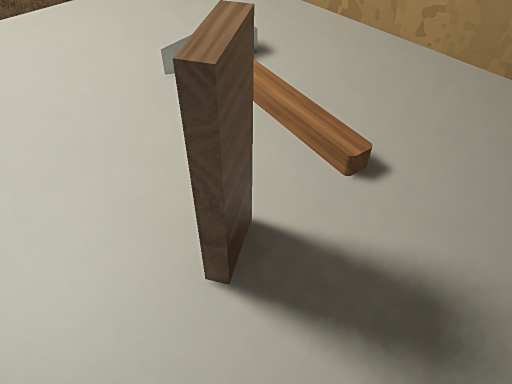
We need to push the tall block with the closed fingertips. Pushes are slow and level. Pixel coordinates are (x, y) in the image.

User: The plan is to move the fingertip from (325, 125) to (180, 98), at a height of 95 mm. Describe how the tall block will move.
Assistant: It starts to tip over.
